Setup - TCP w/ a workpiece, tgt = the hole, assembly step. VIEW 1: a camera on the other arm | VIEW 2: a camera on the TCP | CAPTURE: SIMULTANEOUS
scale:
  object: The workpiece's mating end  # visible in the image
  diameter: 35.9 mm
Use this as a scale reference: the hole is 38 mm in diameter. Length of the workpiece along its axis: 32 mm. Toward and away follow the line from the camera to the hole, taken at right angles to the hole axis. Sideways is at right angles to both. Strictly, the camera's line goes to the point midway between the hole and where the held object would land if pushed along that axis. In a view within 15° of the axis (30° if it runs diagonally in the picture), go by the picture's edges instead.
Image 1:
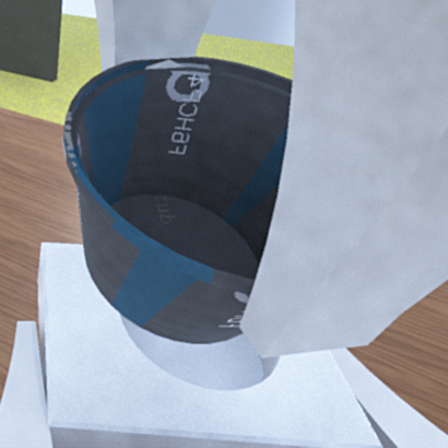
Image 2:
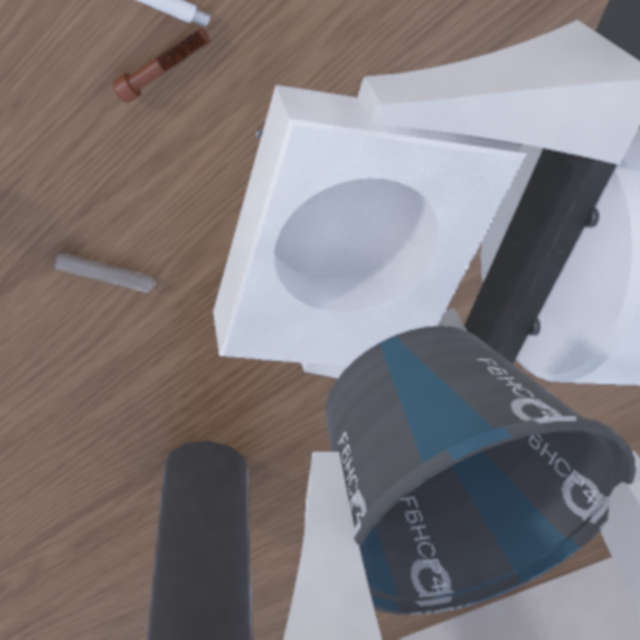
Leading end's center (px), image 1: (171,259)
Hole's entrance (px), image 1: (196,317)
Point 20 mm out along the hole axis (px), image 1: (218,262)
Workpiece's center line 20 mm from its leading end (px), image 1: (204,195)
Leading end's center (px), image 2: (406,390)
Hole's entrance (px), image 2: (356,249)
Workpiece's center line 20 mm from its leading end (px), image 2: (456,471)
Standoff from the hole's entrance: 28.4 mm
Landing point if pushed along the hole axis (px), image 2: (369,299)
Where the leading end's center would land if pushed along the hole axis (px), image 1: (144,341)

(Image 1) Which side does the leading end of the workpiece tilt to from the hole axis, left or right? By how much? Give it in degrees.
5 deg left

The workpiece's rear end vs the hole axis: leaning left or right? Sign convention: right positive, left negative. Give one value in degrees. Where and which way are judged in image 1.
5

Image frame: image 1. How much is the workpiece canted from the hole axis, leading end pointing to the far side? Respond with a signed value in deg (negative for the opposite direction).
7

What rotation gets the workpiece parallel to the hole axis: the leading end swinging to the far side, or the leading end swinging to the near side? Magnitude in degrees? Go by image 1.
7 deg to the near side

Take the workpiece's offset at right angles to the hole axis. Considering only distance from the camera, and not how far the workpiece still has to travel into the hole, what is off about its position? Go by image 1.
It is too close to the camera

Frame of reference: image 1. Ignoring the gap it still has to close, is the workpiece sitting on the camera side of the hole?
Yes

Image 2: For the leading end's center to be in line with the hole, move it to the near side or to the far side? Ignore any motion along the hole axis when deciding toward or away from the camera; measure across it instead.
Near side
